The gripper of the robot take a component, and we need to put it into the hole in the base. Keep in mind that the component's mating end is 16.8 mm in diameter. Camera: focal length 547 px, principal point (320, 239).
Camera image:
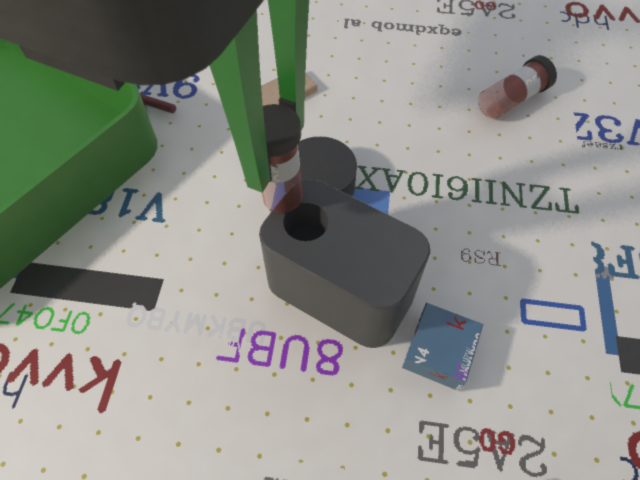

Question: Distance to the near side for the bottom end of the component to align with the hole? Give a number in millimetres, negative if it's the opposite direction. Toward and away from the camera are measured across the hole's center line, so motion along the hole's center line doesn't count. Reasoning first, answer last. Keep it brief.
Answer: Leading end at (282, 197), hole at (305, 221)
Gap along the axis ≈ 0.4 mm
Pushed straight in, it lands at (283, 198)
Its miss has a component of 24.8 px to the far side
Scale that way ≈ 2.02 px/mm
Offset = 24.8 / 2.02 = 12.3 mm
So: +12.3
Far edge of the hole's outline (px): (304, 203)
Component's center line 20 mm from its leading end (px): (278, 167)
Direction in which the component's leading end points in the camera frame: [0.03, 0.52, 0.85]
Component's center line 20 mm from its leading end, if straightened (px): (280, 167)
